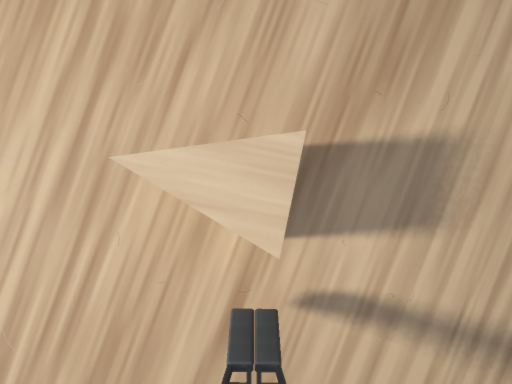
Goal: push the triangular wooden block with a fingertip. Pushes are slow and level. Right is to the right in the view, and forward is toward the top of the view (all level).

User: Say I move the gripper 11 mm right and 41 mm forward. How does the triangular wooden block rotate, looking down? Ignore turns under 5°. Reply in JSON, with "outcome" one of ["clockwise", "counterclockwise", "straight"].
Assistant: {"outcome": "counterclockwise"}
